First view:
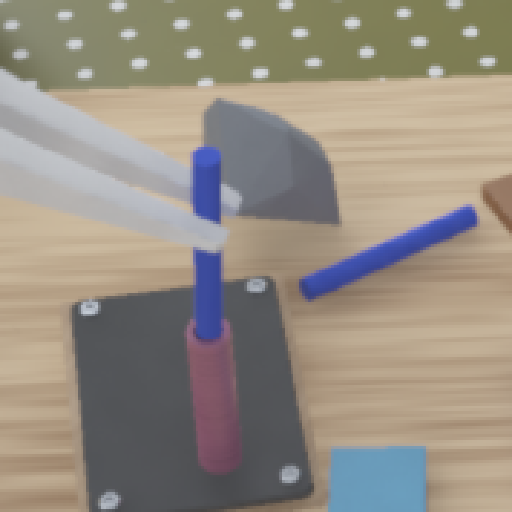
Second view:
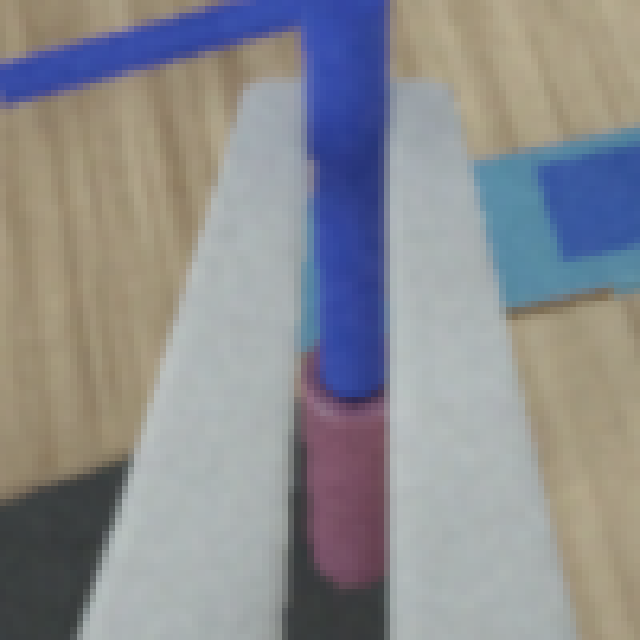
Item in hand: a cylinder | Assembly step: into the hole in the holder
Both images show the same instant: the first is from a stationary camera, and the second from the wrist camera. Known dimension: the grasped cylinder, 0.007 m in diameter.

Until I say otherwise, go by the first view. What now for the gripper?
Tilt the cylinder's tail end 3° left, pivoting on its tip. Then guide it straight in.
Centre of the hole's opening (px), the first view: [208, 330]
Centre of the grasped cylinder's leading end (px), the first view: [209, 329]
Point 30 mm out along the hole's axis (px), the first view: [199, 243]
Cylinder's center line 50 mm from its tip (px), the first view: [206, 181]
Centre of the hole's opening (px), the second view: [354, 372]
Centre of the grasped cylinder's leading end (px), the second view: [354, 368]
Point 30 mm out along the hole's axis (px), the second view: [353, 218]
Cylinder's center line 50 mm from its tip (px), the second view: [345, 53]
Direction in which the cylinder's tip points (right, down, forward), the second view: [0.00, 0.62, 0.78]
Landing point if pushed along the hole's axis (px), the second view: [354, 370]
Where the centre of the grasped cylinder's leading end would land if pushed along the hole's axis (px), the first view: [209, 330]

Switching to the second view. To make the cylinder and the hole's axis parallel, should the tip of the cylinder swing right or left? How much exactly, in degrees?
Left, 1°

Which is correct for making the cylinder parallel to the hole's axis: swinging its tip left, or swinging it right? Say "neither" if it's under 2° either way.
neither
